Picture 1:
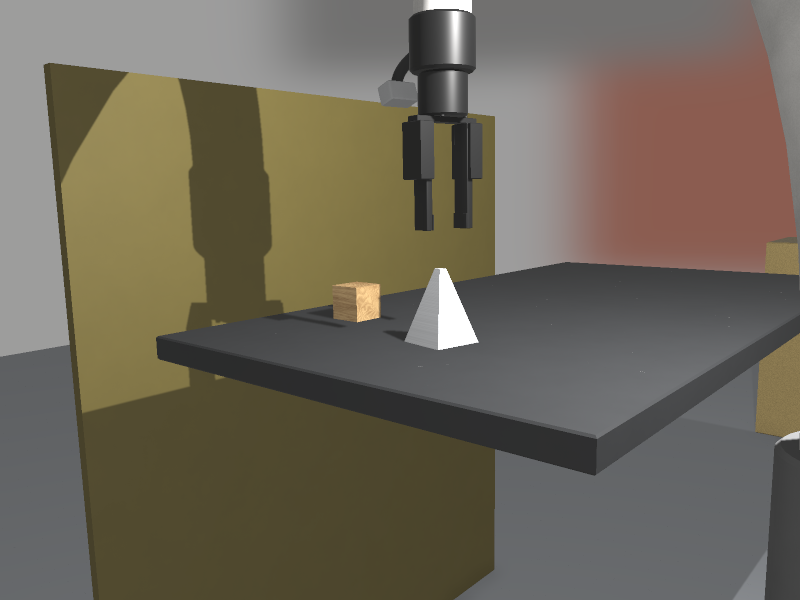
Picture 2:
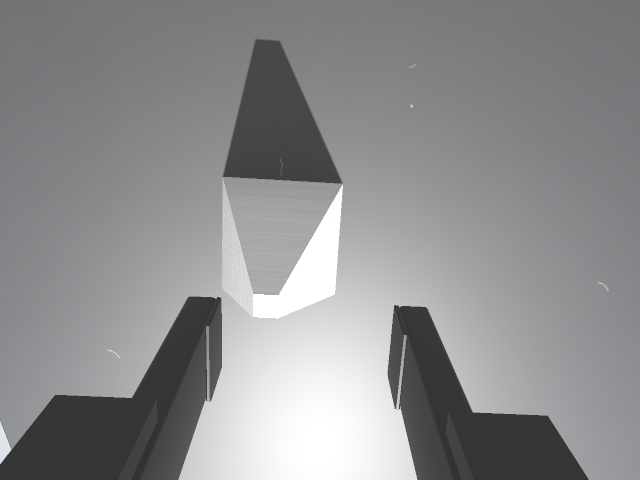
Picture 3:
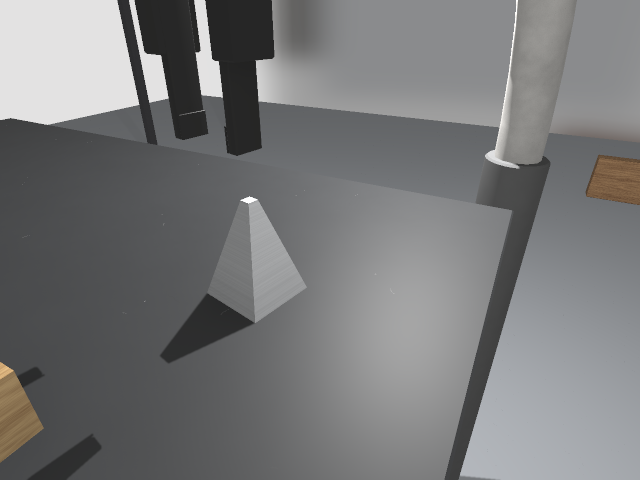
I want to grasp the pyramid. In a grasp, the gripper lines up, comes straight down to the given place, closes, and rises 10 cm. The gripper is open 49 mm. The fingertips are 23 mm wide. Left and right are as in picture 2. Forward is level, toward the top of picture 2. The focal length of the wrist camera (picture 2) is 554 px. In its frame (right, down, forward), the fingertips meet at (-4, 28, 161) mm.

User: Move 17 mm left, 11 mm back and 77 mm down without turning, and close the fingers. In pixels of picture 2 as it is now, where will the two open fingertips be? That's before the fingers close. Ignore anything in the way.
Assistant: (212, 272) and (327, 277)

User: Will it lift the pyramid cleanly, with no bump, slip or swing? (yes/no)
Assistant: yes

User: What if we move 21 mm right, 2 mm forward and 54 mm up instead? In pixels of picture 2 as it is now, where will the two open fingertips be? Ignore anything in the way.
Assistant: (280, 451) and (527, 461)

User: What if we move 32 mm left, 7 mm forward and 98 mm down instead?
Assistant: (188, 219) and (295, 224)

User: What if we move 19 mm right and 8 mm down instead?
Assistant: (290, 320) and (451, 327)

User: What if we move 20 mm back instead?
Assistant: (225, 392) and (387, 398)
